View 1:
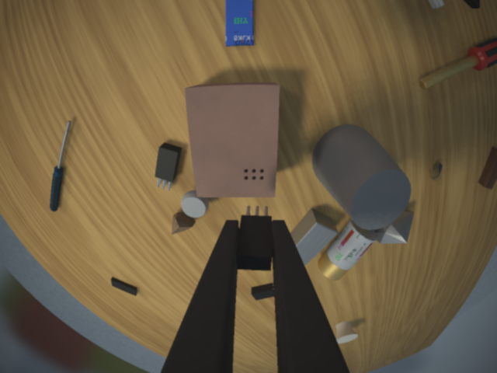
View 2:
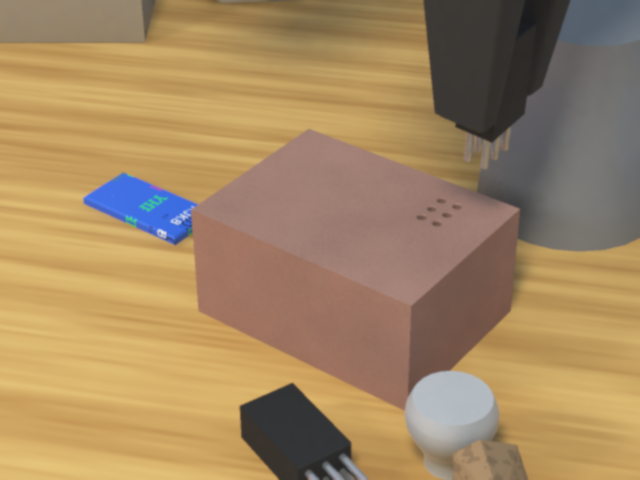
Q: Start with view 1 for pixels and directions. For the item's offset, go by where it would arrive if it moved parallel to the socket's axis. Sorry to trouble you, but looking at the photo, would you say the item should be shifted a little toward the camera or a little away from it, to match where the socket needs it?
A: toward

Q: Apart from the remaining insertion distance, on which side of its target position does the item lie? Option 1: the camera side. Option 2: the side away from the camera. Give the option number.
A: 2

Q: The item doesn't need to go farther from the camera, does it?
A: No, it doesn't.

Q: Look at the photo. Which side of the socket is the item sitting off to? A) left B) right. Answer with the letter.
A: B

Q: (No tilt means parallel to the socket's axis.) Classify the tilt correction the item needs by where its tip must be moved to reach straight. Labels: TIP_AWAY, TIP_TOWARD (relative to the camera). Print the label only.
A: TIP_AWAY

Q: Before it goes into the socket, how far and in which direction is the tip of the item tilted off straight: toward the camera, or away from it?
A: 4° toward the camera

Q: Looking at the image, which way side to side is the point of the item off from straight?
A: Right

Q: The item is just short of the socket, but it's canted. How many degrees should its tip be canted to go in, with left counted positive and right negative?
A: +3°
